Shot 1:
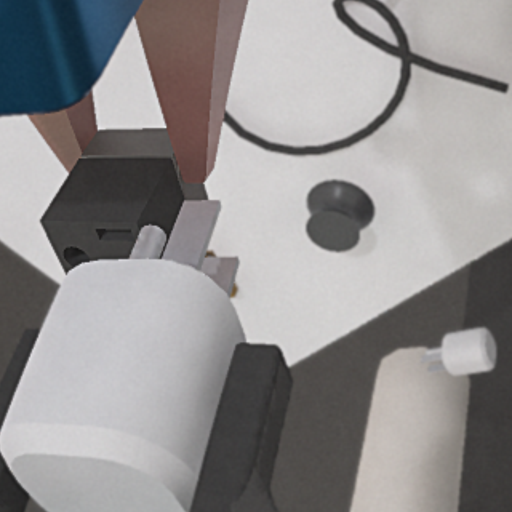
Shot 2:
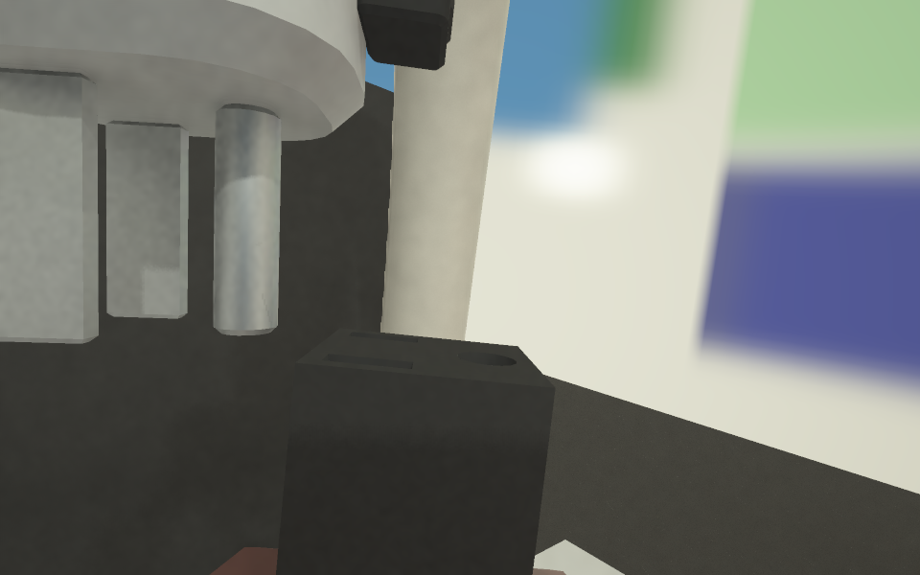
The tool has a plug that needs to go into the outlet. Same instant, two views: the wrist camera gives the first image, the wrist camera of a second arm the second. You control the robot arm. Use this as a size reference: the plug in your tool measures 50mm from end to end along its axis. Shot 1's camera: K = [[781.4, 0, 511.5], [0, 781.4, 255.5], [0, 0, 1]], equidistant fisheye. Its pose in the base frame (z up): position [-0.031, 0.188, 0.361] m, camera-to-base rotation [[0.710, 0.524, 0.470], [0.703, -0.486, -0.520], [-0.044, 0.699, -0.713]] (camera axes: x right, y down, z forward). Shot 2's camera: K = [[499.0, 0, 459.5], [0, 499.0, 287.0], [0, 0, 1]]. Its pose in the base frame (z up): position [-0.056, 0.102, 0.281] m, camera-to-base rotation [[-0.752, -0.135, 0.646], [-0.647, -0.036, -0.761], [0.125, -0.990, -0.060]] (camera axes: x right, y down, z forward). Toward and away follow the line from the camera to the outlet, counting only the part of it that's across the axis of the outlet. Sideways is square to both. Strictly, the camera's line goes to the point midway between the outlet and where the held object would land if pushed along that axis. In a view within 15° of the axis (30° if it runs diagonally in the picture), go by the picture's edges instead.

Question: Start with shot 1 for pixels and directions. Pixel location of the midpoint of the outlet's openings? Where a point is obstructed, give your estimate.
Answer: (102, 259)

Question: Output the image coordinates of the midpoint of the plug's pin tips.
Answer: (185, 232)

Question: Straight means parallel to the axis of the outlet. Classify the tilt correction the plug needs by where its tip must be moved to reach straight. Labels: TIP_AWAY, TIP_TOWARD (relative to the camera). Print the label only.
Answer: TIP_TOWARD

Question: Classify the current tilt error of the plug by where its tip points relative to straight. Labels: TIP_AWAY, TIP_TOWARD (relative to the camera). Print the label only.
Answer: TIP_AWAY

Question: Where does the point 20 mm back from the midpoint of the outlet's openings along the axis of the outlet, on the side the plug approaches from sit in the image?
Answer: (61, 342)

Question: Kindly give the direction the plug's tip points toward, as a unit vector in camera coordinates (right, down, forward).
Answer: [-0.04, -0.70, 0.71]

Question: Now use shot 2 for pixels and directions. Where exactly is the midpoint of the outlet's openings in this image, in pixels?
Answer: (428, 352)

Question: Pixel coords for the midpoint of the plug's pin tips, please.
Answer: (170, 329)

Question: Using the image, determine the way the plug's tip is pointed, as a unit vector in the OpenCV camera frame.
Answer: [-0.04, 1.00, 0.07]

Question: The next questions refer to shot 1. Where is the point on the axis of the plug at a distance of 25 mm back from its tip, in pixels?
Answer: (144, 348)

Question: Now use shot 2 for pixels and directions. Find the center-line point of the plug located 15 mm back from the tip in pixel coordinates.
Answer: (171, 138)

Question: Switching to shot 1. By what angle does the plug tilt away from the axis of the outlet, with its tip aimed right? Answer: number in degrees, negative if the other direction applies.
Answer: -3

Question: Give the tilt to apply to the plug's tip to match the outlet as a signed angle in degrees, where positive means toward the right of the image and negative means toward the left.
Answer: +3°

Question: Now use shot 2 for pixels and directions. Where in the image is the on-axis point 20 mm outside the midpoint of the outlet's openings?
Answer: (450, 151)

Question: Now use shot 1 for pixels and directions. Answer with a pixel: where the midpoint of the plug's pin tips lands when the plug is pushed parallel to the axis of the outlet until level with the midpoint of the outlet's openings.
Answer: (188, 225)

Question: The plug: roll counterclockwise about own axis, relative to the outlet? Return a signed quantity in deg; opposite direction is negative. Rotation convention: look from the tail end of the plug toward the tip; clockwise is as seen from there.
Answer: 1

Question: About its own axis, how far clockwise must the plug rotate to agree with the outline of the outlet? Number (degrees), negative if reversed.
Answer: 1

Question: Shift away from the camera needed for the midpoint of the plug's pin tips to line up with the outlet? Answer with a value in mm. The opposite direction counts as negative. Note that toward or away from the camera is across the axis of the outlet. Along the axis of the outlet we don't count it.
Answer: 20

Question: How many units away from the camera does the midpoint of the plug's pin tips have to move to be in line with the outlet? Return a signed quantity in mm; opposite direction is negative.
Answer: 20

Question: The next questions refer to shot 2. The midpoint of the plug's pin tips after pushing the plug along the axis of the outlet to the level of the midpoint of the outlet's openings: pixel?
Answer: (169, 349)
